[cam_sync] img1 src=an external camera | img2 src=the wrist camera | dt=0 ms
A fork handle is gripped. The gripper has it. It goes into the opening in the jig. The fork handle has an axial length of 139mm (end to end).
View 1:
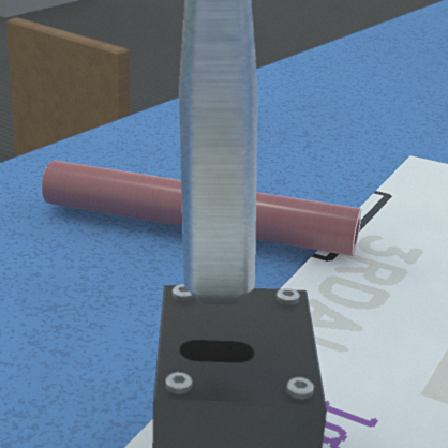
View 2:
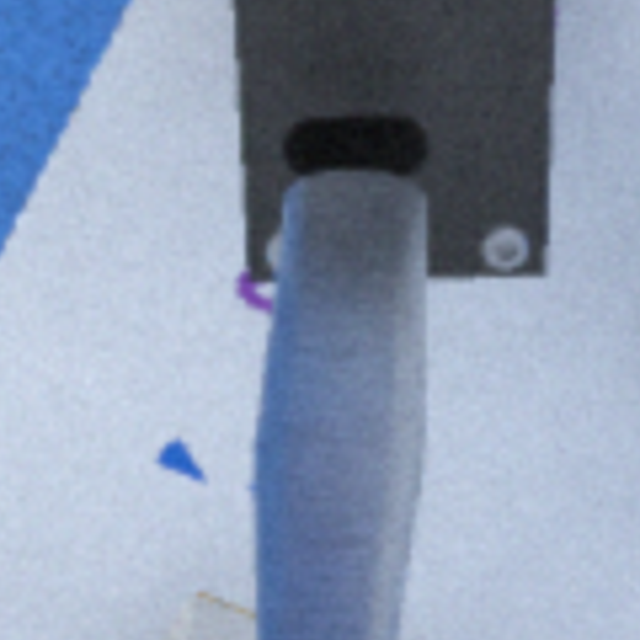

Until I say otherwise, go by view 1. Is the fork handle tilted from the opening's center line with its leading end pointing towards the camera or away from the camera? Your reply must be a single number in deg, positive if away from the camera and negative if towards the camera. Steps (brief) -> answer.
Leading end at (219, 299)
50 mm back along its center line: (218, 94)
If it were straight, that would be at (229, 93)
The difference has a component of 0.4 px towards the camera
At about 1.61 px/mm, that's 0.4 / 1.61 = 0.2 mm
Its back end leans asin(0.2 / 50) = 0° that way
Final answer: 0
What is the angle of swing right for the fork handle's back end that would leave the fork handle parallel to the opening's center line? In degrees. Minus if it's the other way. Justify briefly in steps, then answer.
Leading end at (219, 299)
50 mm back along its center line: (218, 94)
If it were straight, that would be at (229, 93)
The difference has a component of 11.2 px left
At about 4.84 px/mm, that's 11.2 / 4.84 = 2.3 mm
Its back end leans asin(2.3 / 50) = 3° that way, so its leading end points right
Final answer: 3
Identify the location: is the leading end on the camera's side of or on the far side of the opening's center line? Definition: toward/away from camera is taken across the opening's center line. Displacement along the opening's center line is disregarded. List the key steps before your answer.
View 1: leading end at (219, 299), opening at (216, 351)
View 2: leading end at (357, 188), opening at (355, 148)
Let g be the gap along the axis, d the offset away from view 1's camera, and s the offset to the right in view 1
s ≈ -0.1 mm
In view 1 it looks 11.9 mm out along the axis: 0.82 g + 0.57 d = 11.9
In view 2 it looks 4.6 mm out along the axis: 0.48 g - 0.88 d + 0.03 s = 4.6
Solving: g = 13.2 mm, d = 1.9 mm
Final answer: far side
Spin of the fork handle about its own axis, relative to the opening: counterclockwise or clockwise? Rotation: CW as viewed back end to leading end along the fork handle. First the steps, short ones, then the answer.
Across its leading end, its midline runs from (198, 298) to (240, 299)
Matched to the opening, that would run from (198, 299) to (240, 299)
So it's rolled about 2° clockwise
Final answer: clockwise
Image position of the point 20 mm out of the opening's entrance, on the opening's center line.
(220, 278)
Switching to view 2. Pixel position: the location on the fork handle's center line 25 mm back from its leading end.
(349, 307)
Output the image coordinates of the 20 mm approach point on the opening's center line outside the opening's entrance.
(358, 233)
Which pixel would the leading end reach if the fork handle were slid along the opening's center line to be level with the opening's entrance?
(355, 134)
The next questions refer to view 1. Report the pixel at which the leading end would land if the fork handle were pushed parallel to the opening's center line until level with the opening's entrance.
(216, 346)
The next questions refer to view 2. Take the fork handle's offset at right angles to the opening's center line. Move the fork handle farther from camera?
Yes
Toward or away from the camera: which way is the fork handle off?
Toward the camera
